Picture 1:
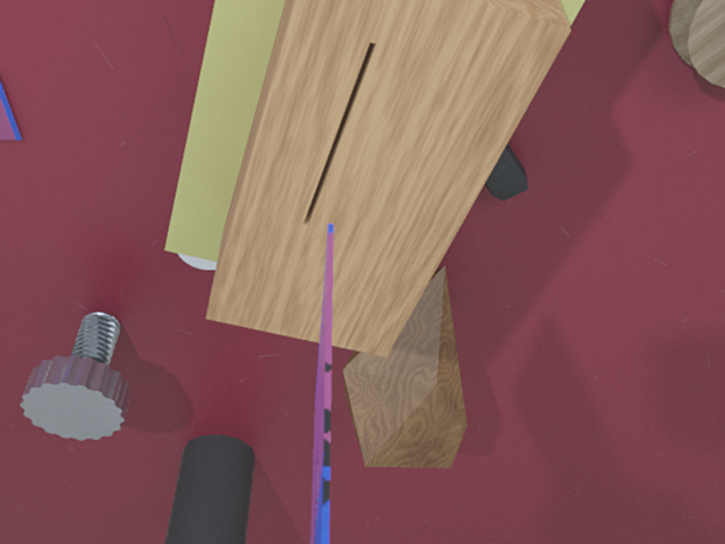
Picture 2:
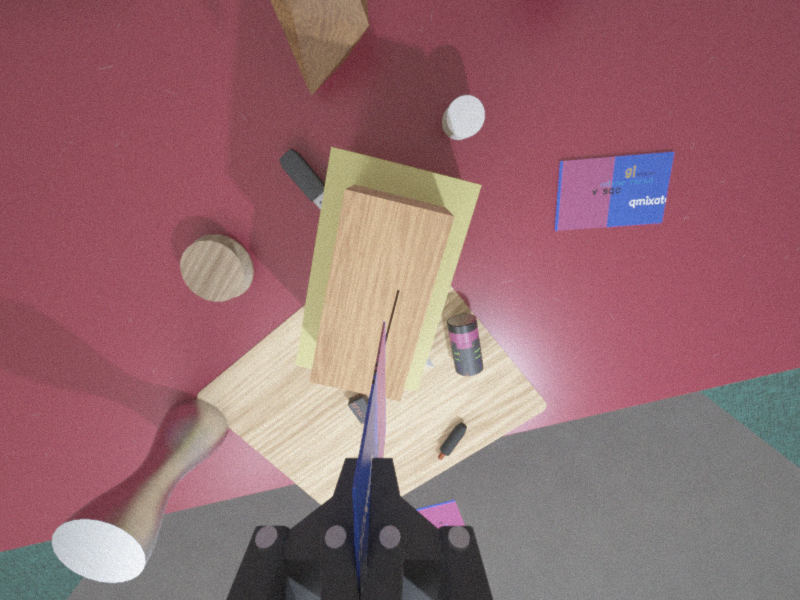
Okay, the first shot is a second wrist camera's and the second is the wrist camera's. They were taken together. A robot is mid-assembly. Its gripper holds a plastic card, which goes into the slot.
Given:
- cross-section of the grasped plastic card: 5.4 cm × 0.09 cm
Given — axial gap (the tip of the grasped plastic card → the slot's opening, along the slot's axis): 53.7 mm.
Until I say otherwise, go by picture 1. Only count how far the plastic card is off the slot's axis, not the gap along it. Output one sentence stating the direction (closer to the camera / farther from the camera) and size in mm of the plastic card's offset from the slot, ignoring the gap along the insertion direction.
The plastic card is 4 mm farther from the camera.
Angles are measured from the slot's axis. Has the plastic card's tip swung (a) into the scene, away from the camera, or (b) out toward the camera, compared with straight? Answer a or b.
b
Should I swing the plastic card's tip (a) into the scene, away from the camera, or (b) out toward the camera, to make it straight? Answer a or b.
a
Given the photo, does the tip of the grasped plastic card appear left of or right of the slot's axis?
left
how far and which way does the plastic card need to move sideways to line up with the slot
1 mm right
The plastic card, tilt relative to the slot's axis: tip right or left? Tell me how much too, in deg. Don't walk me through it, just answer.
1° left
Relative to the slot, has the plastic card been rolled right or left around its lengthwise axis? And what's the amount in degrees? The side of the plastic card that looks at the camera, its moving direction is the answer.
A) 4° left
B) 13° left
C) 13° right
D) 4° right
B
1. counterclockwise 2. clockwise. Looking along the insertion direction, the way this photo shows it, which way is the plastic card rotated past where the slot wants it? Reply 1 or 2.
1
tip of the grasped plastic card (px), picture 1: (323, 324)
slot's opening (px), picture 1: (335, 143)
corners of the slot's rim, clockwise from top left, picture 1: (368, 45), (374, 47), (309, 223), (303, 221)
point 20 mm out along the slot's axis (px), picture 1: (333, 196)
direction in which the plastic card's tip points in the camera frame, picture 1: [-0.02, -0.74, 0.68]
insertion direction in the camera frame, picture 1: [0.00, -0.70, 0.71]
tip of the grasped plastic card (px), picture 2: (384, 379)
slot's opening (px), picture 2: (387, 333)
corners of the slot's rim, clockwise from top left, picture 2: (396, 291), (399, 291), (378, 372), (376, 372)
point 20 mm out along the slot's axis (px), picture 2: (386, 350)
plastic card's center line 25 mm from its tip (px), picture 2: (380, 414)
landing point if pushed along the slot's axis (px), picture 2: (388, 327)
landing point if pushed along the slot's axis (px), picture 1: (331, 156)
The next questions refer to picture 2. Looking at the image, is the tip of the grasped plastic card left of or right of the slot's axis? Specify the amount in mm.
0 mm
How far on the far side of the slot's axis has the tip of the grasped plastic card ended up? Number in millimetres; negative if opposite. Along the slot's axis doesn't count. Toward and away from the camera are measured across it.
-4
